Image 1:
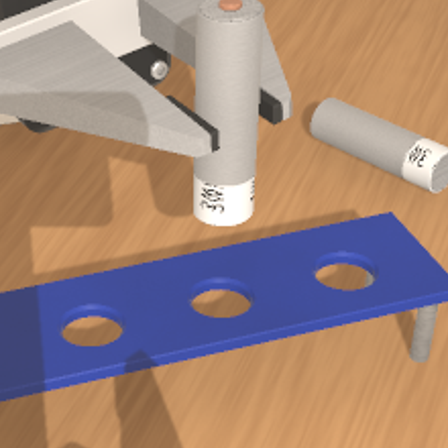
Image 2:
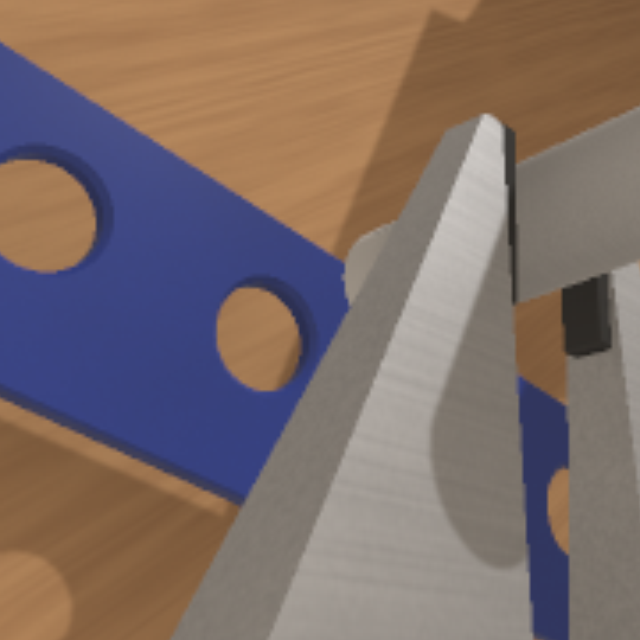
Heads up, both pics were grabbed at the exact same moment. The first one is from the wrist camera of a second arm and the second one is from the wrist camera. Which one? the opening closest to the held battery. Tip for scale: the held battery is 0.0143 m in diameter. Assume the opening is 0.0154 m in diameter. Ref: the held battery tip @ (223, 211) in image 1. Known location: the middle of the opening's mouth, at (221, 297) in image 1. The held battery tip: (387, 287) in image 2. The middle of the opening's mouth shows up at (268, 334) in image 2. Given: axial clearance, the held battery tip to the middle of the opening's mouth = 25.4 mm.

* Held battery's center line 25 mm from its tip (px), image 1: (226, 115)
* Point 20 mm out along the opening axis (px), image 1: (223, 230)
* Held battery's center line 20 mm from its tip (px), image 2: (502, 240)
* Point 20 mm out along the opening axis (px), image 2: (357, 297)
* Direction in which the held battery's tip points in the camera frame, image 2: [-0.72, 0.35, 0.60]
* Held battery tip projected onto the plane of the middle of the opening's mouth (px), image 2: (270, 335)
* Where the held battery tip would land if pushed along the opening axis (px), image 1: (219, 297)

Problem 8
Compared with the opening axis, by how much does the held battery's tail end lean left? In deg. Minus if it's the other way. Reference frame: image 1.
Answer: 0.0

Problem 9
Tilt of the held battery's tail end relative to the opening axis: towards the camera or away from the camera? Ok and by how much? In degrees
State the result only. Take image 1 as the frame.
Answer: 0.1 degrees away

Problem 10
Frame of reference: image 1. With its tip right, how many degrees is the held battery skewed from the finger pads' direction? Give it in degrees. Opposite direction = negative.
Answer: -5.9
